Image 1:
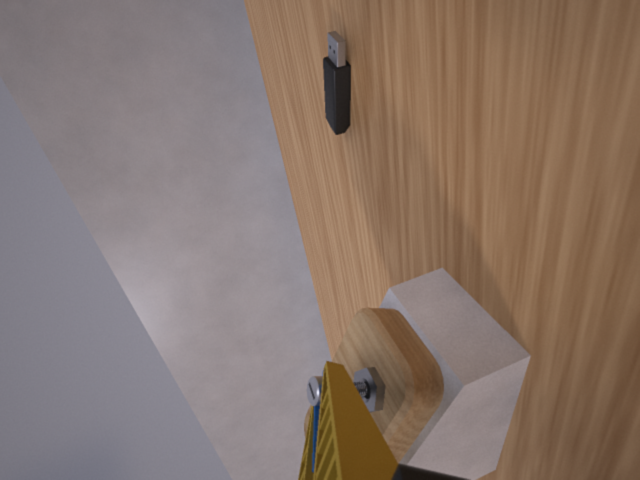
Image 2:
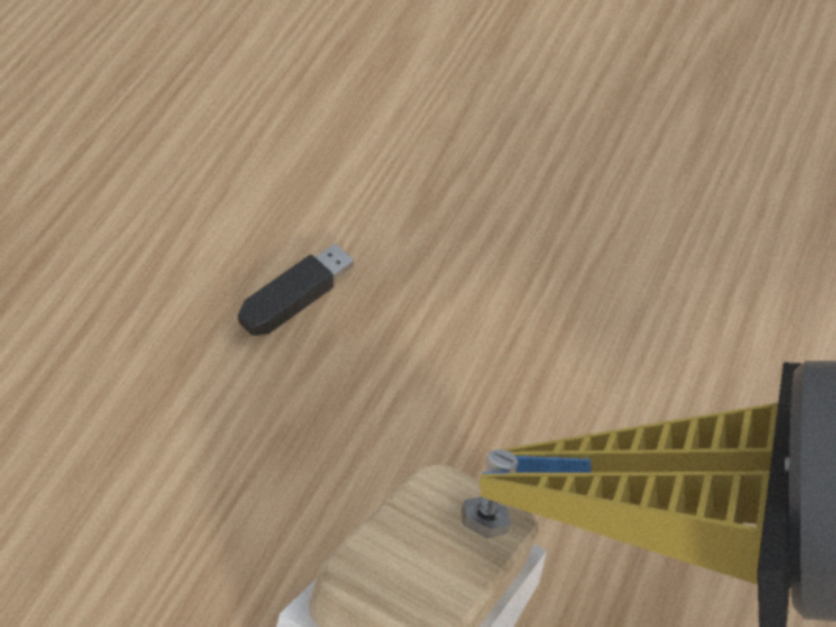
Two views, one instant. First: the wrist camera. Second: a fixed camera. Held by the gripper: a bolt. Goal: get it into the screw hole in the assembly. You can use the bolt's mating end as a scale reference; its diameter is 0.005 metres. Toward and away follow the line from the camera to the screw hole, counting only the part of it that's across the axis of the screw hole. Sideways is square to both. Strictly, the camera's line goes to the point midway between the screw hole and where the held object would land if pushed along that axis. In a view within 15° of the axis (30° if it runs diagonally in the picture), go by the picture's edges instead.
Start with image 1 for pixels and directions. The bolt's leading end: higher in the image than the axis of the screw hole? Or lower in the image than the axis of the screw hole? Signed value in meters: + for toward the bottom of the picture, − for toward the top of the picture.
-0.0006

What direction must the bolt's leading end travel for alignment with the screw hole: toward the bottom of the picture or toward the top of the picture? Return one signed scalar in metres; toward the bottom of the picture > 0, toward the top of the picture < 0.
0.0006

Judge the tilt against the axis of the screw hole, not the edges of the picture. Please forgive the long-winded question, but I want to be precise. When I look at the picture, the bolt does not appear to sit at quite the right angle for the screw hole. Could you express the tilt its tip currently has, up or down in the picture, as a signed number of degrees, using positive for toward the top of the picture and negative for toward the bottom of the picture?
-2°
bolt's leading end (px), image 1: (363, 388)
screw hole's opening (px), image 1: (363, 390)
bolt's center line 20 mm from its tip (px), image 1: (312, 390)
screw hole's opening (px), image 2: (487, 512)
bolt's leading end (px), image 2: (487, 510)
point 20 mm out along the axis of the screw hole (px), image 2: (506, 461)
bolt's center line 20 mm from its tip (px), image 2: (503, 458)
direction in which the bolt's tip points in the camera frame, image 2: [-0.22, 0.86, 0.46]
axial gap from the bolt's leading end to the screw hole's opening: 0.0003 m
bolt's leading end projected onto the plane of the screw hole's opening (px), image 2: (487, 511)
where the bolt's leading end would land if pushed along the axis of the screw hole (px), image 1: (363, 388)
